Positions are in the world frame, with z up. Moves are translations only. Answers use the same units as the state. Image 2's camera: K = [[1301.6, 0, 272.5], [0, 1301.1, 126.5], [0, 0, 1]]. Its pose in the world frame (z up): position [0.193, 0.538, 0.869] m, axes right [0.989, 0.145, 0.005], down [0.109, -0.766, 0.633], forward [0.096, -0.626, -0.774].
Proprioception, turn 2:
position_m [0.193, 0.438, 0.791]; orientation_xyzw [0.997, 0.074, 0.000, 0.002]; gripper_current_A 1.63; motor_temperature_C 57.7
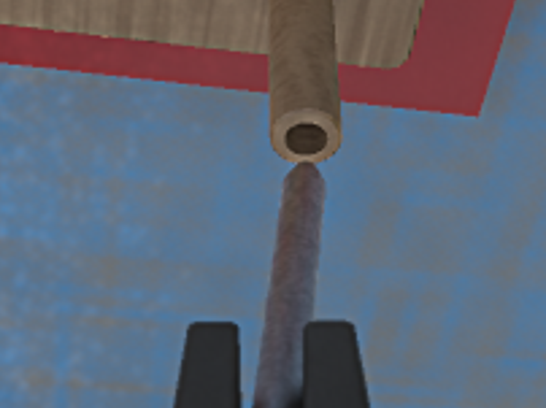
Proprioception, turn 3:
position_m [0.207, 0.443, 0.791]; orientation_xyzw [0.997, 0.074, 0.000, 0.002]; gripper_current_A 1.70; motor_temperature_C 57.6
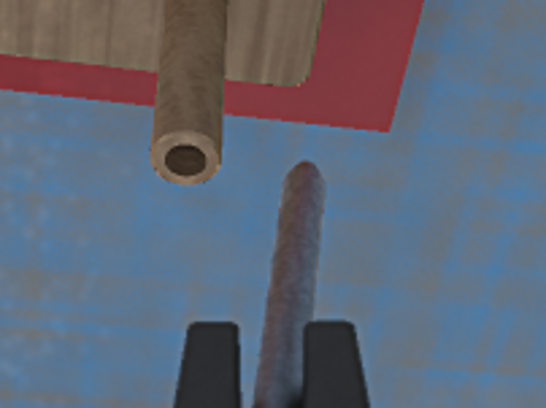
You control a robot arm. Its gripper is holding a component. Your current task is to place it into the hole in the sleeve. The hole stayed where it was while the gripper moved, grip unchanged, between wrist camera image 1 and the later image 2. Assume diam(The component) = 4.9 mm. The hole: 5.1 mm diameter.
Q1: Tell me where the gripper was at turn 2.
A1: [0.193, 0.438, 0.791]
